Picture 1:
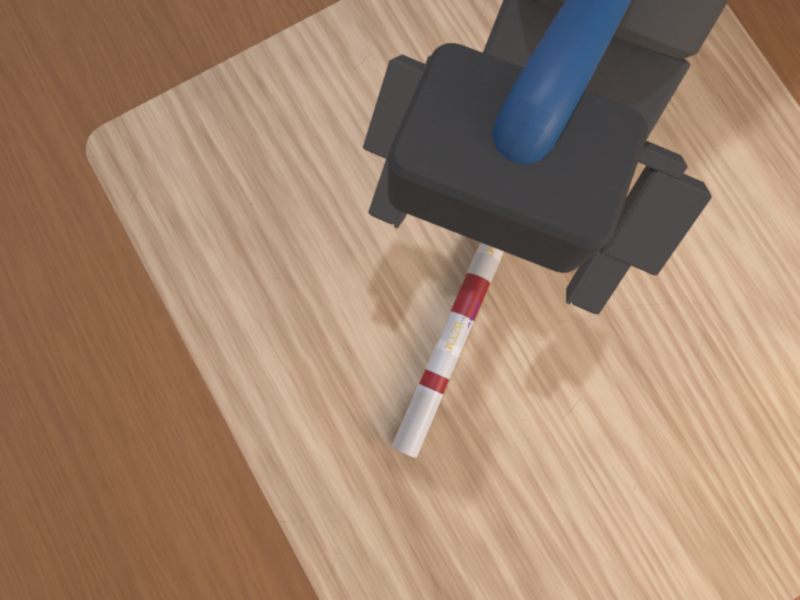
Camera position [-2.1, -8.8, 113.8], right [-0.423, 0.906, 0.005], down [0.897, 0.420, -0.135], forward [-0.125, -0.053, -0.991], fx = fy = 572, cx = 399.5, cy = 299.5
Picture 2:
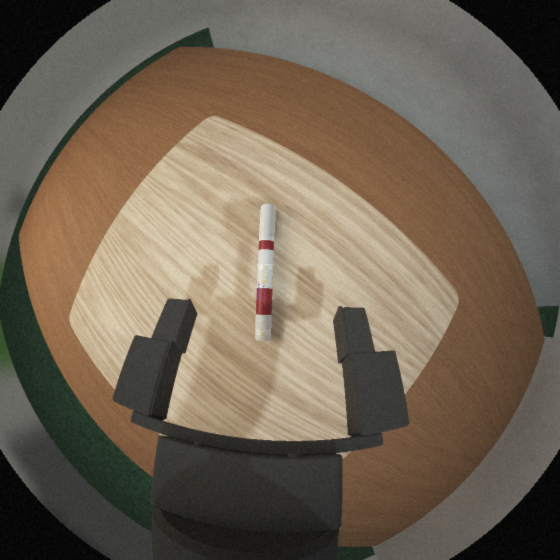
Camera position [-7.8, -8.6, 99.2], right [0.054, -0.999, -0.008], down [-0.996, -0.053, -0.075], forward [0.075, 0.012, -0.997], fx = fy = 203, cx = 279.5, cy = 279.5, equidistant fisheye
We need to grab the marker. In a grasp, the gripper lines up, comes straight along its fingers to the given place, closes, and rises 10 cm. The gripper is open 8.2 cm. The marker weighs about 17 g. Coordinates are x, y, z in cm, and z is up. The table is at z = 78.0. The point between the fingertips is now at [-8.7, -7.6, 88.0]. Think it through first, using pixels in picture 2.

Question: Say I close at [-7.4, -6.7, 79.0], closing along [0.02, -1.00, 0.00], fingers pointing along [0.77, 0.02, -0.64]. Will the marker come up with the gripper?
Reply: Open fingertips: [223, 288] and [304, 291]
Their height above the table: 1.0 cm
Way in: clear.
The fingers overlap it by 1.9 cm from their tips.
Width at the pads: 1.5 cm
Once gripped, the pads press on it head-on.
Weight: about 17 g
Center of mass: [265, 270]
The pads can hold that.
Answer: Yes
